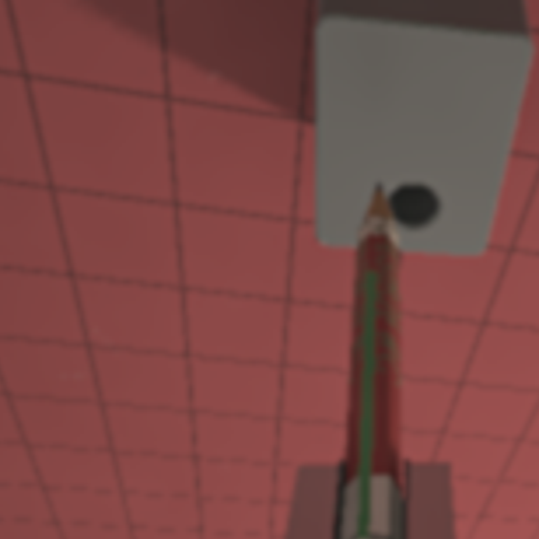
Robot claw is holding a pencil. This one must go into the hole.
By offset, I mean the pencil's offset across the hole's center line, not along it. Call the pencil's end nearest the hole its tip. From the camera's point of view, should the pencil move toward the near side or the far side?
Toward the far side.
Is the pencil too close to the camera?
Yes.
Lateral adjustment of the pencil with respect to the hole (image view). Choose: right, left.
Right
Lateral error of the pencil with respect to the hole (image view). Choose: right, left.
Left
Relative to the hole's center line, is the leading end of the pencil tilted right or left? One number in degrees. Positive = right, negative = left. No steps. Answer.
0
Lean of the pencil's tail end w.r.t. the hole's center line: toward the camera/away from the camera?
toward
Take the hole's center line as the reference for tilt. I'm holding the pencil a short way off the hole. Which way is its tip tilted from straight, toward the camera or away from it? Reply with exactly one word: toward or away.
away
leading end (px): x=379, y=184
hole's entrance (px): x=412, y=207
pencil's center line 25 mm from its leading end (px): x=377, y=244
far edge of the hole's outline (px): x=412, y=228
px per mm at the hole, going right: 3.9
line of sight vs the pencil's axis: 28°
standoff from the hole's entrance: 12.3 mm
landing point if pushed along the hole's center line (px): x=378, y=149
